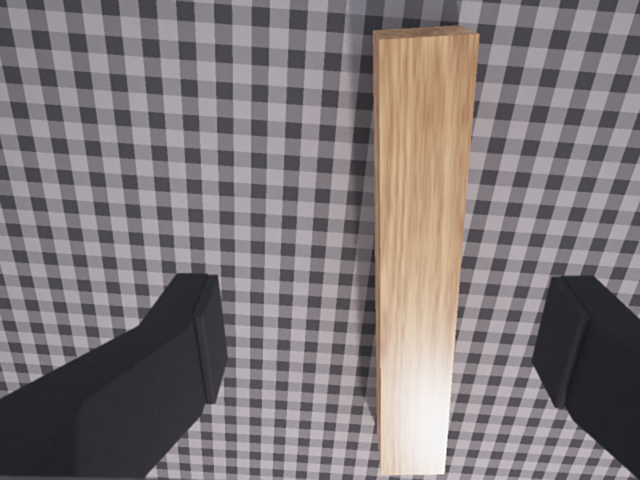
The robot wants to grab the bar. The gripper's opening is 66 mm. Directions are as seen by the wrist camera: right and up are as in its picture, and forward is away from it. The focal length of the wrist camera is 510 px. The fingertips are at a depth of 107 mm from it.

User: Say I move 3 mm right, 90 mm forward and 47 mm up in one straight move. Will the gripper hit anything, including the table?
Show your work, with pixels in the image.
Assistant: Path of the gripper's tip: (380, 318) to (359, 160)
Height above the table: 121 mm to 19 mm
After 92 mm, a finger hits the bar at (458, 141).
Answer: Yes.
